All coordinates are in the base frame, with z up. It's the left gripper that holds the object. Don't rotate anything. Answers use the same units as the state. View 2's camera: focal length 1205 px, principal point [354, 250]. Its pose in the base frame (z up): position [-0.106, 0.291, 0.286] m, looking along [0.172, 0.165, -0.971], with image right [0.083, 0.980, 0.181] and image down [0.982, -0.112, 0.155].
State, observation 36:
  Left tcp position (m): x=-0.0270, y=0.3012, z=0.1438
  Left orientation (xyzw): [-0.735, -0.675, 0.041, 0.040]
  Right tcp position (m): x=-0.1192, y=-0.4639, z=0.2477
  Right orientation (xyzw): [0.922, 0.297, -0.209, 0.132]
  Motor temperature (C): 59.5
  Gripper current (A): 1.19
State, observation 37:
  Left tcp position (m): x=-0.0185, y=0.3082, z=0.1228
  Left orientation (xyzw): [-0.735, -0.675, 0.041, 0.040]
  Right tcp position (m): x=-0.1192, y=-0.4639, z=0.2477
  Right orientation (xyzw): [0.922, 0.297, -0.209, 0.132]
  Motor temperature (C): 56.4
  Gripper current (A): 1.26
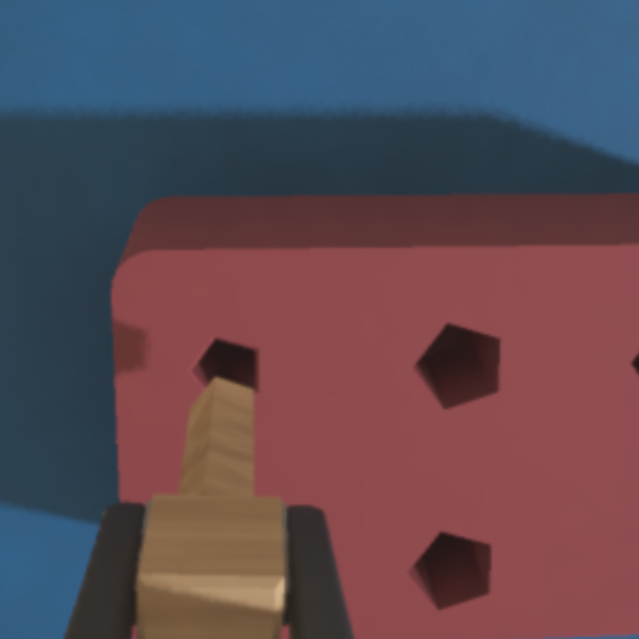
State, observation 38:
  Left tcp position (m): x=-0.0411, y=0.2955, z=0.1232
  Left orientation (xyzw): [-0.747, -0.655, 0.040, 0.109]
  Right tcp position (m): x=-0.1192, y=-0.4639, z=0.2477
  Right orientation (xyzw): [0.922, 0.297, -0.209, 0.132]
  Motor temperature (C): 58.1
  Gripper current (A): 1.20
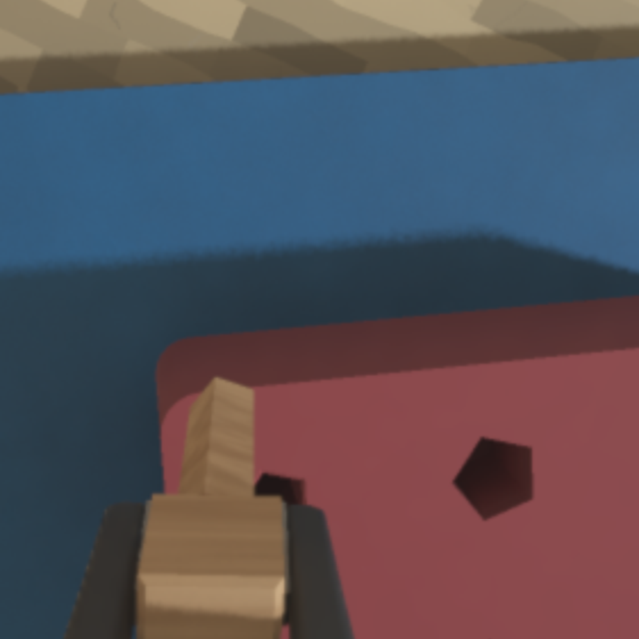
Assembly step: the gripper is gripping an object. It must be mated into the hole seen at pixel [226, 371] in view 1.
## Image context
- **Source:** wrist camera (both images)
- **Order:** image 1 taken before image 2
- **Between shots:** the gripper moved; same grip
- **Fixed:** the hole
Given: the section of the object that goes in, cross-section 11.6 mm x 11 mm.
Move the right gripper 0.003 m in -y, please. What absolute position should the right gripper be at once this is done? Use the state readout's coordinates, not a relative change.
x=-0.1192, y=-0.4669, z=0.2477
